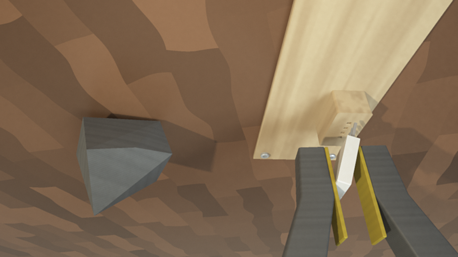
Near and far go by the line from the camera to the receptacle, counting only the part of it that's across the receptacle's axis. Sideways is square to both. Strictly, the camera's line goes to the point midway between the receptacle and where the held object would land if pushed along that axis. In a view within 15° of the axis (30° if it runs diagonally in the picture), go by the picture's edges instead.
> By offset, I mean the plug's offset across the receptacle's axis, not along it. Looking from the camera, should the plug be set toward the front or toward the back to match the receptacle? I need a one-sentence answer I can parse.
It should be set toward the back.
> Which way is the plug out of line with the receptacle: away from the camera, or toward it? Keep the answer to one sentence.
It is out of line toward the camera.
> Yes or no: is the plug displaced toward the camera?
Yes
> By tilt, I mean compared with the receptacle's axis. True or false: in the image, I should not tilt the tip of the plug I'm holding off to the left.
False
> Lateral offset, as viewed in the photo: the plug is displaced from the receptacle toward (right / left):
Right
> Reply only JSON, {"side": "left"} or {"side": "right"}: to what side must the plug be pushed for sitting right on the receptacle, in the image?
{"side": "left"}
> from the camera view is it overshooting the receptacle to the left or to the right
to the right
